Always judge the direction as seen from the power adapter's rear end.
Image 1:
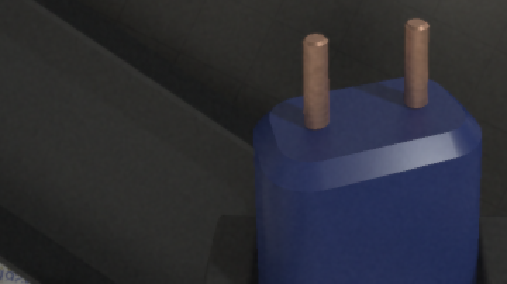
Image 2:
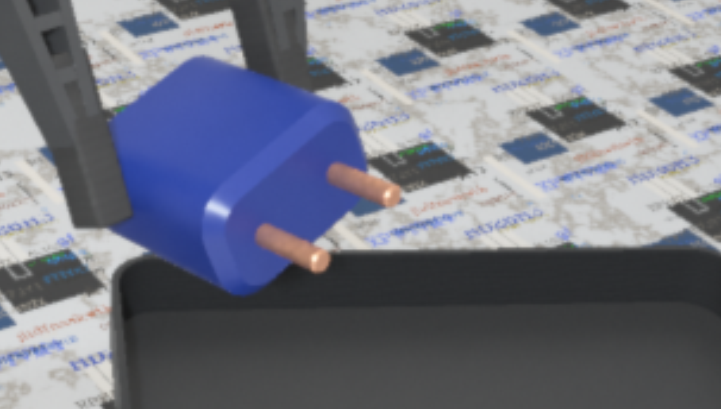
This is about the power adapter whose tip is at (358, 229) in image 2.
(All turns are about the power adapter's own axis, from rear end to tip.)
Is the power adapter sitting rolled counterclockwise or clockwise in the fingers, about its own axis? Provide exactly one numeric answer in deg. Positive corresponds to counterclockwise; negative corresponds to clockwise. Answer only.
-20

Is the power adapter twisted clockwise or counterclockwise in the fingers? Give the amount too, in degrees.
Clockwise, 20°
